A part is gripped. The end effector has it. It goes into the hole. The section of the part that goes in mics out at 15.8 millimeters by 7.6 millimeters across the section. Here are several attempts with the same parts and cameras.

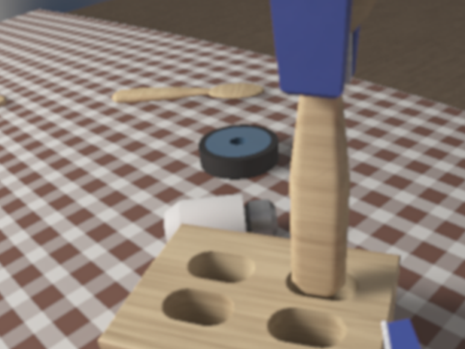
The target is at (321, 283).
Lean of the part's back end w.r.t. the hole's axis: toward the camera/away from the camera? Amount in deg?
2° away
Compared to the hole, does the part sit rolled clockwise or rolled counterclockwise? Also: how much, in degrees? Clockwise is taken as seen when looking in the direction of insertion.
0°
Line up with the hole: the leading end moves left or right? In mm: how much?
0.9 mm right
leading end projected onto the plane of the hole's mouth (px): (318, 290)
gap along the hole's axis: 0.2 mm

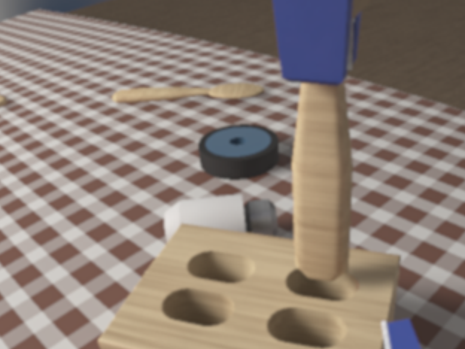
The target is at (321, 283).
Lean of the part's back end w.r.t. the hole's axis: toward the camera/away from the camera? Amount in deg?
0°
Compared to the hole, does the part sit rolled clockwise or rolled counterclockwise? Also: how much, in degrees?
0°
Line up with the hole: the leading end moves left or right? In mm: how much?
0.0 mm
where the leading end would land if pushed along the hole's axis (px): (321, 283)
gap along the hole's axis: 3.3 mm

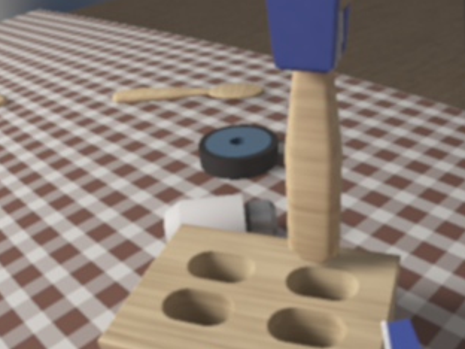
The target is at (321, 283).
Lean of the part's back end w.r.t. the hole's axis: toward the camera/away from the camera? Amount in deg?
0°
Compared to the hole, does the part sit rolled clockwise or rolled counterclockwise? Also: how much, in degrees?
2° clockwise
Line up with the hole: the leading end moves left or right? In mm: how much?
2.3 mm right
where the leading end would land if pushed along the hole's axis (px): (314, 265)
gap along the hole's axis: 3.2 mm

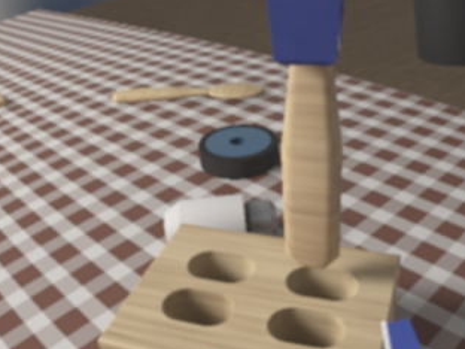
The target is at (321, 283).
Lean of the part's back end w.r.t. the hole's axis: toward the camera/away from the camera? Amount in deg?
0°
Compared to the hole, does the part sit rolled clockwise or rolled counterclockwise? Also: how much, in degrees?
0°
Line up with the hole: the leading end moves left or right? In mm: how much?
2.7 mm right
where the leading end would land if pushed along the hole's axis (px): (312, 281)
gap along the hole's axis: 7.7 mm

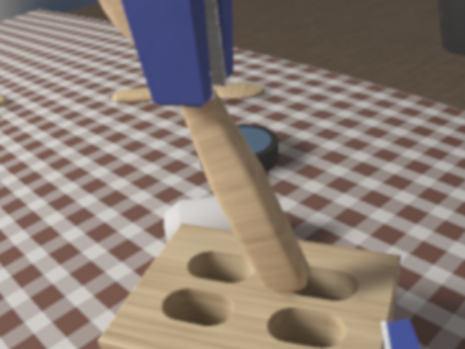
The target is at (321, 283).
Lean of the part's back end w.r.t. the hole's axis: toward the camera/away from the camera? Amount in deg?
6° away
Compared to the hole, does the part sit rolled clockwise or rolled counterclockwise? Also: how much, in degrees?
0°
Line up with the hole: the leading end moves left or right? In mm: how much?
9.0 mm right
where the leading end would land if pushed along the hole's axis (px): (291, 293)
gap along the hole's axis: 2.6 mm

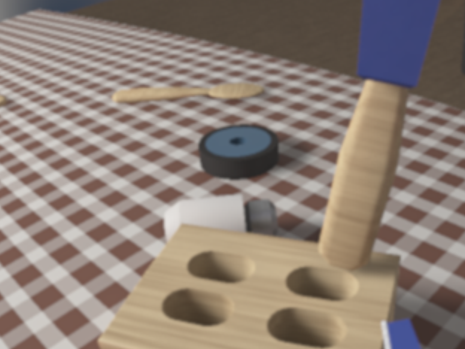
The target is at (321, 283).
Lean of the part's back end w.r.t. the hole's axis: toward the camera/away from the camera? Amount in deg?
2° toward
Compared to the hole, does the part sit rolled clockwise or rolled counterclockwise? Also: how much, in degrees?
2° counterclockwise
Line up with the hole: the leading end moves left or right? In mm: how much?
5.8 mm left
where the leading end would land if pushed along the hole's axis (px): (341, 271)
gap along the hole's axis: 3.4 mm
